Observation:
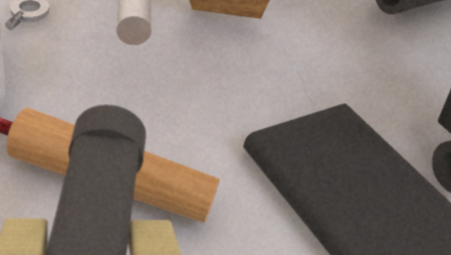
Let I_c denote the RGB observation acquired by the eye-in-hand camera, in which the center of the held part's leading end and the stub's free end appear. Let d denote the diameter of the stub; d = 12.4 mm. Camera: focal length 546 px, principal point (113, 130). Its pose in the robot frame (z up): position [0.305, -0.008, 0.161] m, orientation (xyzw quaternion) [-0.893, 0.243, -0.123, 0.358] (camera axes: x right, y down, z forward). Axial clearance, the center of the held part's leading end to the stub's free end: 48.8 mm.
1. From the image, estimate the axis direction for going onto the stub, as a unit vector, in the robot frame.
[0.56, 0.83, 0.00]
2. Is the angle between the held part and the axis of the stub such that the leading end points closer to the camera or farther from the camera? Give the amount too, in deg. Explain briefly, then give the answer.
If it were straight, the held part would be seen about 46° from end-on
It's seen about 43° from end-on
Its tail end leans 46 - 43 = 3° closer to the camera, so its leading end points farther from the camera
Final answer: Farther, 3°
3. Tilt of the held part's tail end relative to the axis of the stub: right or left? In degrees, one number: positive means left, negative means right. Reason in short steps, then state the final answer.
Leading end at (110, 131)
30 mm back along its center line: (95, 212)
If it were straight, that would be at (105, 216)
The difference has a component of 9.7 px left
At about 3.98 px/mm, that's 9.7 / 3.98 = 2.4 mm
Its tail end leans asin(2.4 / 30) = 5° that way, so its leading end points right
Final answer: 5
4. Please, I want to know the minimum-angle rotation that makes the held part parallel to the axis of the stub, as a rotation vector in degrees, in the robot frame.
[2, -2, 5]
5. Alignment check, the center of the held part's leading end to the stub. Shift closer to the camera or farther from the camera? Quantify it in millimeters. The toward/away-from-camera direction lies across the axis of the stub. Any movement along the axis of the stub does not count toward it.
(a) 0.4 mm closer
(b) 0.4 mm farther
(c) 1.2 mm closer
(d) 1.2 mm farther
c
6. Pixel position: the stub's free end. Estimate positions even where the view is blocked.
(133, 31)
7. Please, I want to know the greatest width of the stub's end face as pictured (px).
35 px
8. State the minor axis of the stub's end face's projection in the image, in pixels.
29 px
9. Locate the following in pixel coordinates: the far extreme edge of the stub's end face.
(133, 45)
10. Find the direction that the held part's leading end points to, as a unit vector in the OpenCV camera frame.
[0.12, -0.67, 0.73]
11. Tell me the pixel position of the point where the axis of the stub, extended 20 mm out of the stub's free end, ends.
(133, 67)
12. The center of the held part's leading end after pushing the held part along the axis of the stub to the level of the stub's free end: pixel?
(116, 33)
